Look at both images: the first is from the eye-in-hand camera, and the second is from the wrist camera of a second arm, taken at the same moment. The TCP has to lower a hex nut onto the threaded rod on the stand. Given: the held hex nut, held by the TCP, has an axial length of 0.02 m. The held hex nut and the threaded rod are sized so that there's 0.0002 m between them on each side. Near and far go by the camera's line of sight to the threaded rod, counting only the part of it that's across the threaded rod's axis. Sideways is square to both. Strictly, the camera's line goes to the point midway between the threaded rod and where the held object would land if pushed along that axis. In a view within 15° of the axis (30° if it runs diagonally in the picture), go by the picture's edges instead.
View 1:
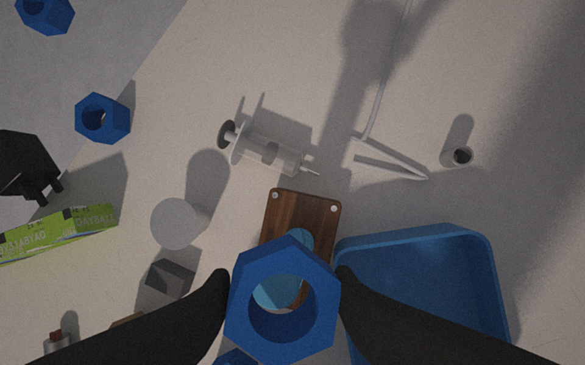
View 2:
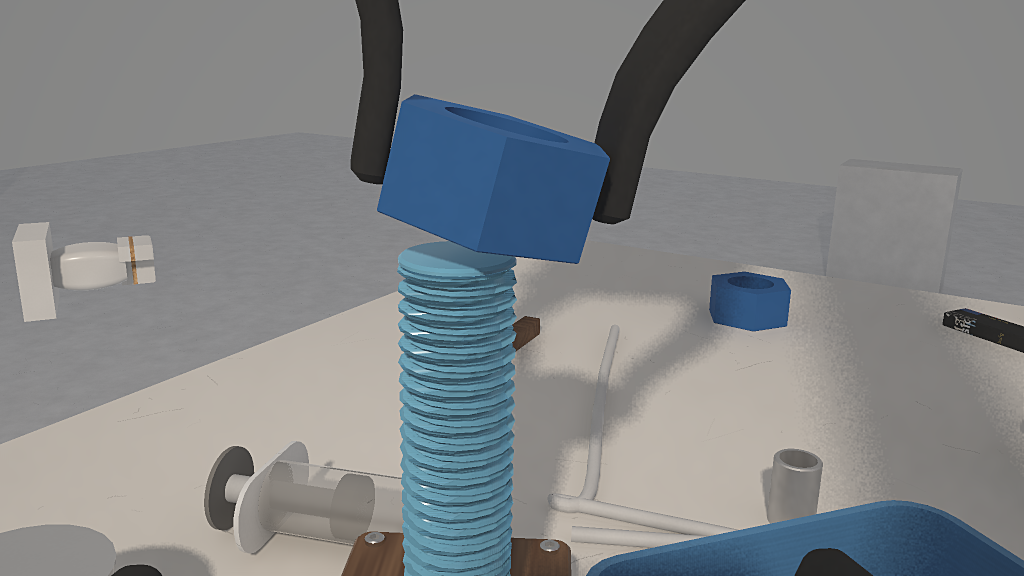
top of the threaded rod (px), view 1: (272, 284)
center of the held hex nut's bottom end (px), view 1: (280, 285)
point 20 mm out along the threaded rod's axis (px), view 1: (260, 304)
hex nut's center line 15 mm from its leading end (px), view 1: (282, 301)
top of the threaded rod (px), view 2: (457, 254)
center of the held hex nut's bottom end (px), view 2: (480, 226)
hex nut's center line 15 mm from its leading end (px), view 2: (499, 152)
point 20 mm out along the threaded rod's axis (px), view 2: (456, 151)
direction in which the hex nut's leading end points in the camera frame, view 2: [-0.26, 0.93, 0.26]
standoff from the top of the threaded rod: 5.1 mm
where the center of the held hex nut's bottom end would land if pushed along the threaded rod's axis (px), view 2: (479, 251)
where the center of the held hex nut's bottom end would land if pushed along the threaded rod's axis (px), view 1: (283, 280)
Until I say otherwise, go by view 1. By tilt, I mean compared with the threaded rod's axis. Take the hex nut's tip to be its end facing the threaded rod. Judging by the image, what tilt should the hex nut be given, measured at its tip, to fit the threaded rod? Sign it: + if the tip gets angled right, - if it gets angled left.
13°
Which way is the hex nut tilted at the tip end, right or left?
Left
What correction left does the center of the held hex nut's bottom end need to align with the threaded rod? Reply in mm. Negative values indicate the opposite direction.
3.2
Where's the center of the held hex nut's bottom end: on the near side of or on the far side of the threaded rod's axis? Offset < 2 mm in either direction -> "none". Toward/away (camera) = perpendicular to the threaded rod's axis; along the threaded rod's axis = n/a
near side
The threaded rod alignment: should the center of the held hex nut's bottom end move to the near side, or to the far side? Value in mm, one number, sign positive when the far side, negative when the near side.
3.9
